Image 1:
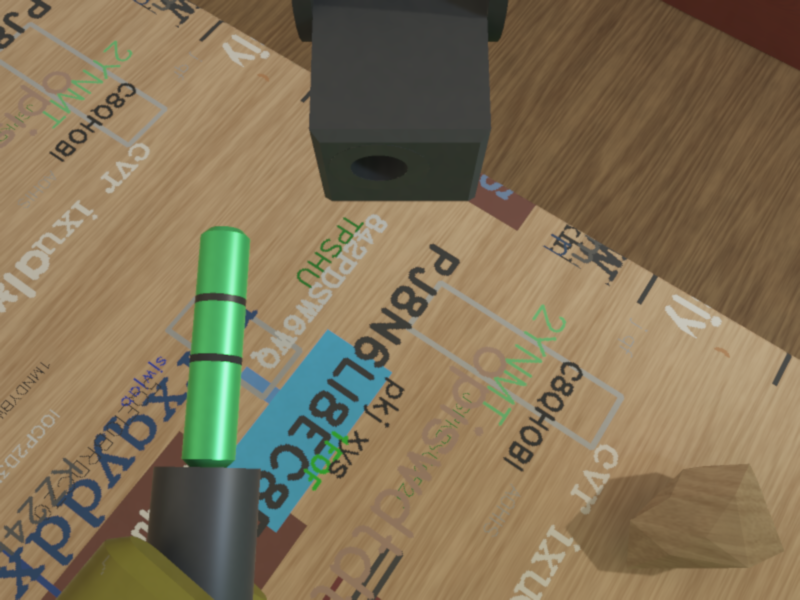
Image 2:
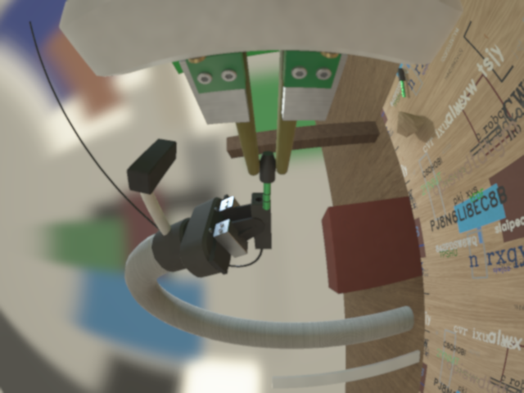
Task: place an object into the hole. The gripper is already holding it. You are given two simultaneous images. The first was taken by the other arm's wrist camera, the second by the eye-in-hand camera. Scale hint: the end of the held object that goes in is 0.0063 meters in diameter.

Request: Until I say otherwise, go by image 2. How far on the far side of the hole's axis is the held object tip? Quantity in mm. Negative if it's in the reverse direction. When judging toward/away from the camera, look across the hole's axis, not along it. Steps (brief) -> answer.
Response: Image 2: tip at (266, 208), hole at (259, 199)
Image 1: tip at (226, 231), hole at (379, 168)
Let g be the gap along the axis, d the offset away from image 2's camera, and s the offset to the right in image 2
s ≈ 6.5 mm
In image 2 it looks -8.0 mm out along the axis: 0.8 g + 0.6 d - 0.01 s = -8.0
In image 1 it looks -19.8 mm across the axis (right is positive): 1.0 d + 0.07 s = -19.8
Solving: g = 5.3 mm, d = -20.3 mm
=> -20.3

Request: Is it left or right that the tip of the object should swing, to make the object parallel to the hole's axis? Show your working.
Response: Tip at (266, 208)
50 mm back along its center line: (267, 156)
If it were straight, that would be at (264, 155)
The difference has a component of 3.3 px right
At about 1.35 px/mm, that's 3.3 / 1.35 = 2.4 mm
Its back end leans asin(2.4 / 50) = 3° that way, so its tip points left
=> right

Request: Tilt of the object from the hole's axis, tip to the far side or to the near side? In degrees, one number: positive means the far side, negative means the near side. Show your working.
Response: Tip at (266, 208)
50 mm back along its center line: (267, 156)
If it were straight, that would be at (264, 155)
The difference has a component of 0.6 px to the near side
At about 0.58 px/mm, that's 0.6 / 0.58 = 1.0 mm
Its back end leans asin(1.0 / 50) = 1° that way, so its tip points to the far side
=> 1
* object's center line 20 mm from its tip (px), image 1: (214, 384)
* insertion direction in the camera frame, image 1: [0.00, -0.96, 0.27]
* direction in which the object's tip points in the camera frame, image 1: [0.02, -0.97, 0.23]
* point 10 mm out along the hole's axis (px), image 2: (258, 190)
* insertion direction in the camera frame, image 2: [0.04, 0.80, 0.59]
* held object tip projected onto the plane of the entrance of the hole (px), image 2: (266, 212)
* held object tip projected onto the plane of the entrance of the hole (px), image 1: (228, 192)
